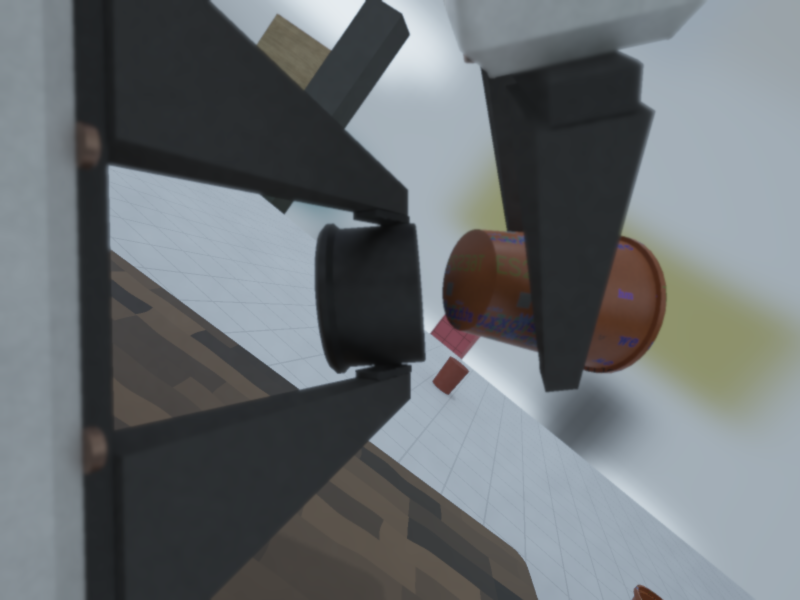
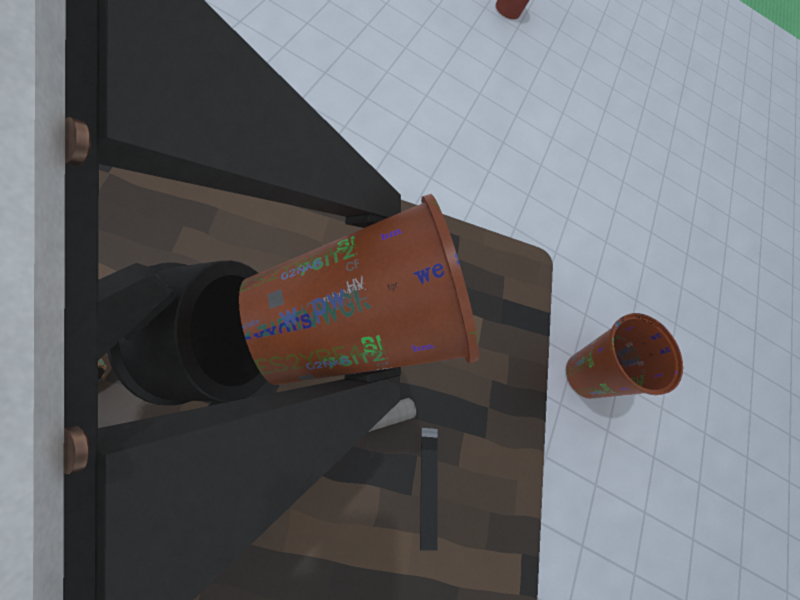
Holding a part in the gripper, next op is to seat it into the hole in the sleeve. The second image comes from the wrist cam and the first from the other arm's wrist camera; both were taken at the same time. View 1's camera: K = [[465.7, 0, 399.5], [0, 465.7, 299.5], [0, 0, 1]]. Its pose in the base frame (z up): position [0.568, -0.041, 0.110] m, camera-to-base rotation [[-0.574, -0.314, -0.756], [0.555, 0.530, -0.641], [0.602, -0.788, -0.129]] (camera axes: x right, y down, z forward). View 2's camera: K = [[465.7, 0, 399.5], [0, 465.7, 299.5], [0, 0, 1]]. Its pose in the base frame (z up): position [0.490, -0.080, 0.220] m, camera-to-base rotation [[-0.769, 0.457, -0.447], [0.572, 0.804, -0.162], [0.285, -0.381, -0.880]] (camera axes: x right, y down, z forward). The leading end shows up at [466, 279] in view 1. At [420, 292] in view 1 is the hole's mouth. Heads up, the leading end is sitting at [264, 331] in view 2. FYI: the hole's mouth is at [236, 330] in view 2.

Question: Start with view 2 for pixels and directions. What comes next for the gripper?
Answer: Swing the part's back end 13° toward the bottom of the picture and 24° toward the viewer, pivoting on its leading end. Move the part 3.2 mm away from the viewer. Then push it straight in.
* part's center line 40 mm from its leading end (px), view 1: [585, 301]
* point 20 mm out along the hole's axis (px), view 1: [497, 286]
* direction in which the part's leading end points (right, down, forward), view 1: [-0.91, -0.14, -0.38]
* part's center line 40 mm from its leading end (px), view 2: [424, 285]
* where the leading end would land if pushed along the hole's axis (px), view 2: [226, 332]
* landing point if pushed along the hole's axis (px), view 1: [420, 283]

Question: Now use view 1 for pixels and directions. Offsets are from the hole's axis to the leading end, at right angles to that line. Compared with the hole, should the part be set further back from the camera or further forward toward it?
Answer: Further back

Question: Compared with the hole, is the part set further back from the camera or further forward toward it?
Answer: Further forward

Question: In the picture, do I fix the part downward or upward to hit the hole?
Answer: Fix it downward in the picture.

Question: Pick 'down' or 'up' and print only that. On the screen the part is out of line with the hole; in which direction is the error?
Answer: up
